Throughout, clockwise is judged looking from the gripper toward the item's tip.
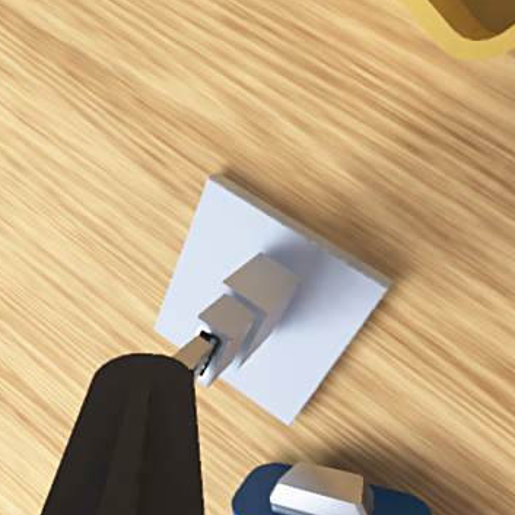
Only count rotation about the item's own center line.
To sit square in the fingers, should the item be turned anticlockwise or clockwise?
anticlockwise
